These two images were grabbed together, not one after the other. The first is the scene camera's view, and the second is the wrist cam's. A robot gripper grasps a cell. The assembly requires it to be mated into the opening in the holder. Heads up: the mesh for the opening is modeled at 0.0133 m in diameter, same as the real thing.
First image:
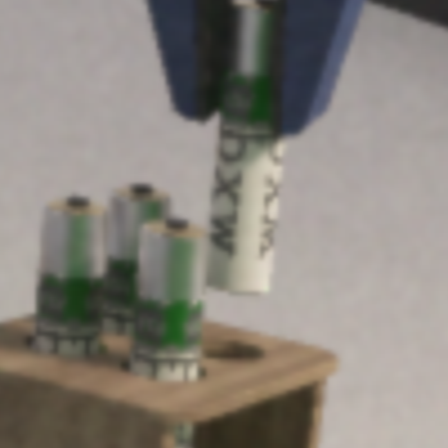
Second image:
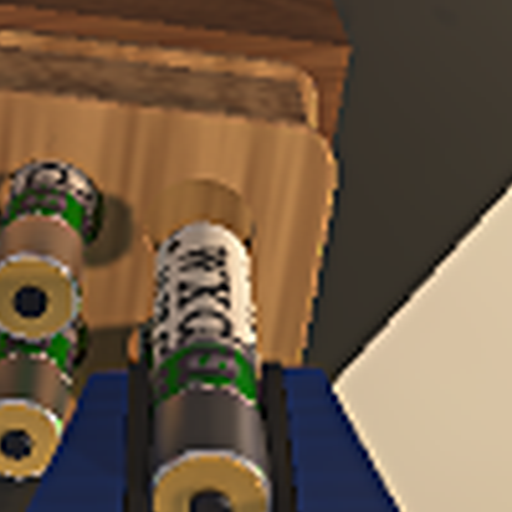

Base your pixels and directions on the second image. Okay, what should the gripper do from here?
It's lined up and straight, so slide it straight in.

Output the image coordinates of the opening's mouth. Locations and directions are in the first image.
(225, 349)

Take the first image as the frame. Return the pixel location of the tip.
(235, 286)

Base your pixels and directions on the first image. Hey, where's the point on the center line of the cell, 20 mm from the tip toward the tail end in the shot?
(248, 160)

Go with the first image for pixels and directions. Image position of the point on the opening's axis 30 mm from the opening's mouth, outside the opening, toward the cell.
(244, 163)

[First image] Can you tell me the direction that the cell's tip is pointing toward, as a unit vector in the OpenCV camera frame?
[-0.09, 0.94, 0.32]

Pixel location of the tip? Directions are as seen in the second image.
(201, 262)

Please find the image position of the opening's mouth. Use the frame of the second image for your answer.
(198, 228)

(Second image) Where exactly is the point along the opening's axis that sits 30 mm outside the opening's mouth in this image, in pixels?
(202, 359)

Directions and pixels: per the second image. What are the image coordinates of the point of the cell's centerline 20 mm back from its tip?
(204, 354)

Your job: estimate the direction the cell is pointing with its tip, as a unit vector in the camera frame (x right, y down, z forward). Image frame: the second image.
[0.05, -0.37, 0.93]

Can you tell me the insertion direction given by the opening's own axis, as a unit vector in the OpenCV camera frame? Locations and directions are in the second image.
[0.05, -0.38, 0.92]

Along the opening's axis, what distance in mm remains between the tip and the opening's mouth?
10.3 mm

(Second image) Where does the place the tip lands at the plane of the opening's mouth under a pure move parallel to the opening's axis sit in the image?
(200, 223)

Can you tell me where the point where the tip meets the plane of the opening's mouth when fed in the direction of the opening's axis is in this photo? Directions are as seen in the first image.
(228, 349)
